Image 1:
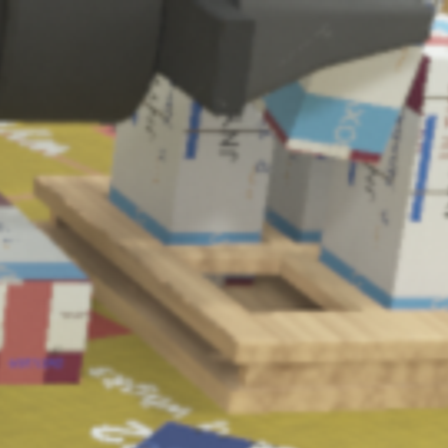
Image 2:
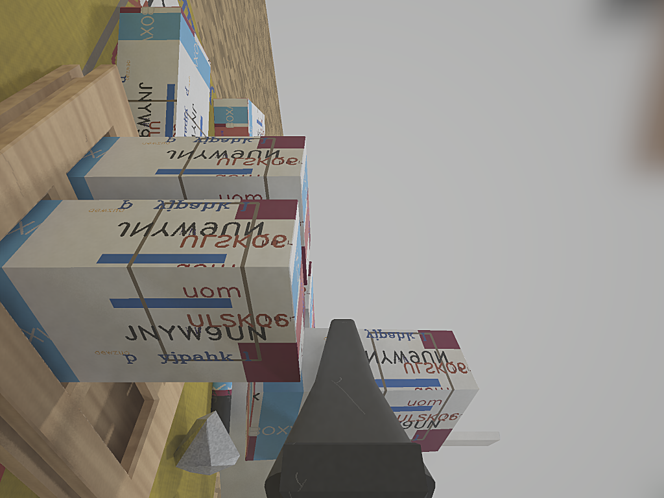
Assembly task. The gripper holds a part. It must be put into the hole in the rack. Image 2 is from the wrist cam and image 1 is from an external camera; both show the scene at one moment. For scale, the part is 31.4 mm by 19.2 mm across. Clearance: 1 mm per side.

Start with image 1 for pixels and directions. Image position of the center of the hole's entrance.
(267, 281)

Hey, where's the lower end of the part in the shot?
(302, 117)

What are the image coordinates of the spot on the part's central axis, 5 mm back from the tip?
(311, 92)

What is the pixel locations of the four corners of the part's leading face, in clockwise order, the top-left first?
(227, 71), (317, 86), (378, 164), (285, 149)

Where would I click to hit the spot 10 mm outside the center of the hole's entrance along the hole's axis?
(274, 229)

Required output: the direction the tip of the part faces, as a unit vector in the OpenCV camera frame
[-0.29, 0.79, 0.53]

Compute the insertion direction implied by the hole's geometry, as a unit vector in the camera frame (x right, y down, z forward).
[-0.10, 0.90, 0.43]

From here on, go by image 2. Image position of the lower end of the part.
(249, 395)

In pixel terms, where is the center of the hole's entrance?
(126, 403)

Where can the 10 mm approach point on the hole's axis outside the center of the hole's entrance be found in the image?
(165, 403)

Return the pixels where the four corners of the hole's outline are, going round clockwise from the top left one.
(121, 328), (157, 400), (131, 474), (83, 406)

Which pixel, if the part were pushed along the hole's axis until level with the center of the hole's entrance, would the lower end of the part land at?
(130, 395)

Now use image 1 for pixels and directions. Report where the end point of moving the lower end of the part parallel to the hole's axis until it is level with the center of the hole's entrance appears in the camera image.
(278, 281)

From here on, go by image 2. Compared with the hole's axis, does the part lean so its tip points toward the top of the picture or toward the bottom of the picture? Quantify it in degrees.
Down, 1°

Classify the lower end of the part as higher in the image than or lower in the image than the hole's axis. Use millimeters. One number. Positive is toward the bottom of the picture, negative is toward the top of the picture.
-2.0

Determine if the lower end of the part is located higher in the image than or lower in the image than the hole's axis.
Higher

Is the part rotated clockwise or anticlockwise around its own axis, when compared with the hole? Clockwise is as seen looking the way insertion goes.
Clockwise

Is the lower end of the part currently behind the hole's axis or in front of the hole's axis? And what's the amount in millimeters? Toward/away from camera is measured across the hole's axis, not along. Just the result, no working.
Behind, 1.2 mm

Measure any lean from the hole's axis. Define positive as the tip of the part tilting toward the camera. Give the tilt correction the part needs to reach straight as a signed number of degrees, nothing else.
-14

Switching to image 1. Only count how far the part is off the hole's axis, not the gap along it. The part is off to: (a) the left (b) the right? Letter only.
b
